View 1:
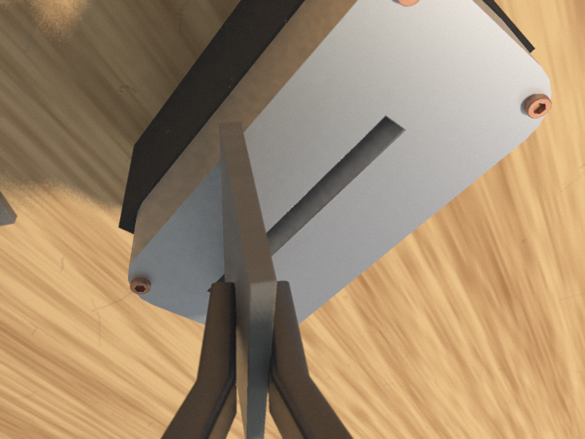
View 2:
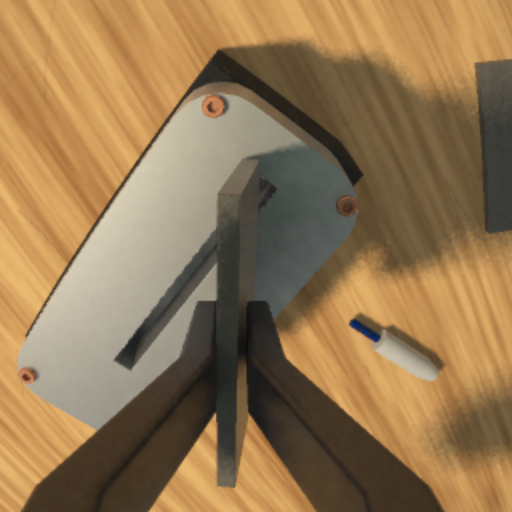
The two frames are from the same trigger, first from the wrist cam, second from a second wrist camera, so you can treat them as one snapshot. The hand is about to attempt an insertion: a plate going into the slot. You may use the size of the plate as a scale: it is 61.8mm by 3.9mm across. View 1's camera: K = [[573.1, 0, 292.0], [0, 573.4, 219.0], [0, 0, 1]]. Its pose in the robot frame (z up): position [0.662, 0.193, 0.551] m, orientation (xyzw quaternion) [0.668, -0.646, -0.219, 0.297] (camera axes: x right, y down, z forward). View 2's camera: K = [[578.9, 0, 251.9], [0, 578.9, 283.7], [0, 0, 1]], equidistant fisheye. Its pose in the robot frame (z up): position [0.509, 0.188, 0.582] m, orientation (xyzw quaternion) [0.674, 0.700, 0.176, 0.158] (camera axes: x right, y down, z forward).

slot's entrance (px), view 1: (295, 219)
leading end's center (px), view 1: (231, 232)
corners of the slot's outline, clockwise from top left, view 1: (208, 290), (385, 117), (404, 130), (225, 298)
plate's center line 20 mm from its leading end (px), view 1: (245, 308)
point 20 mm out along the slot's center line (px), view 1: (304, 286)
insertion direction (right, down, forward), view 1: [-0.09, -0.68, 0.73]
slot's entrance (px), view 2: (188, 281)
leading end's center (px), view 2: (247, 287)
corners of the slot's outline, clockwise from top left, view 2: (258, 175), (277, 189), (131, 370), (114, 360)
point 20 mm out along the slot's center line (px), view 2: (180, 324)
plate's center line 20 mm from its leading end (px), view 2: (237, 323)
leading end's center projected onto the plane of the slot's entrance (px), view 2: (247, 281)
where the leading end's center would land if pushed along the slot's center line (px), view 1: (231, 221)
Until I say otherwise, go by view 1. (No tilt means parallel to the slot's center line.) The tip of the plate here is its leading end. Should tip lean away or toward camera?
away
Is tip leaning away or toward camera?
toward
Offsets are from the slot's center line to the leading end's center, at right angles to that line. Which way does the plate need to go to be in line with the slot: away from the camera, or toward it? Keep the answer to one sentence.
It needs to go away from the camera.
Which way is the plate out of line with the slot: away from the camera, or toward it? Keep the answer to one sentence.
It is out of line toward the camera.
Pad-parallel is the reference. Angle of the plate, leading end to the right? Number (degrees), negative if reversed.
-7
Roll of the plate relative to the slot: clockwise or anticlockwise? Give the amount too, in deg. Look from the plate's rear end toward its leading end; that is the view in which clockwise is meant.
36° anticlockwise
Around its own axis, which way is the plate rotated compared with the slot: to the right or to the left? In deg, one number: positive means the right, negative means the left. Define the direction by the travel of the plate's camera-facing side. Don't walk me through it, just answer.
-36
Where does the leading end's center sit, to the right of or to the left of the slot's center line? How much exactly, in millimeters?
14 mm left
